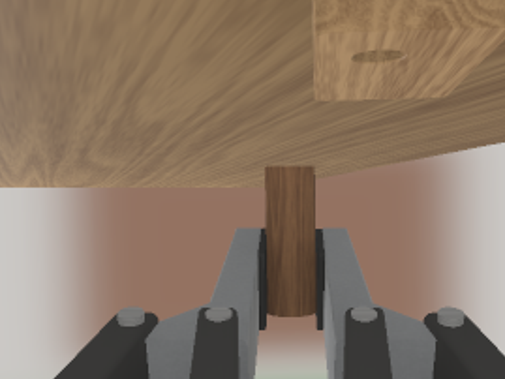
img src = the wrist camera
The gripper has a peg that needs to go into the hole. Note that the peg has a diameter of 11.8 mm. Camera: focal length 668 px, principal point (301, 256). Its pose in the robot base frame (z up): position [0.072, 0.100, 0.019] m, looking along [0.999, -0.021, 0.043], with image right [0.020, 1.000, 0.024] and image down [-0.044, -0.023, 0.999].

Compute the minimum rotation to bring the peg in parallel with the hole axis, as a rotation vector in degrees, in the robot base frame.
[-1, -5, 0]

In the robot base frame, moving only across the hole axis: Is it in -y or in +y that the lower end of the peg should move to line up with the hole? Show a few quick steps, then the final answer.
Move right ≈ 21.5 mm, along [-0.03, 1.00, 0.00]
Move away from the camera ≈ 1.8 mm, along [1.00, 0.03, 0.00]
y: 21.5 × 1.0 + 1.8 × 0.03 = 21.6 mm
So: +y

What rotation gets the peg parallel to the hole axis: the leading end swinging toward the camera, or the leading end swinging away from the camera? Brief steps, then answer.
If it were straight, the peg would be seen about 85° from end-on
It's seen about 89° from end-on
Its tail end leans 89 - 85 = 4° away from the camera, so its leading end points toward the camera
So: Away

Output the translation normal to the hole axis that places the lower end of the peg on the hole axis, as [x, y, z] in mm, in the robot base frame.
[1.0, 21.5, 0.0]

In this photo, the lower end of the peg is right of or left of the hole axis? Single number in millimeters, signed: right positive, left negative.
-21.5

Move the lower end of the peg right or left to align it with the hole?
Right

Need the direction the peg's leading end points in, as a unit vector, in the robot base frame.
[-0.08, 0.01, -1.00]
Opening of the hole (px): (379, 57)
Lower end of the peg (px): (289, 166)
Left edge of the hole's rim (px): (352, 58)
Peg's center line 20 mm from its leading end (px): (291, 250)
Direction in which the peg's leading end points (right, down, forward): [-0.01, -0.99, -0.12]
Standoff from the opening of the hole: 25.0 mm
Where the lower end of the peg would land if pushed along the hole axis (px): (287, 58)
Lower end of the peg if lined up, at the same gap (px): (381, 164)
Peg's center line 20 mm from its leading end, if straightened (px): (291, 251)
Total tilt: 5°
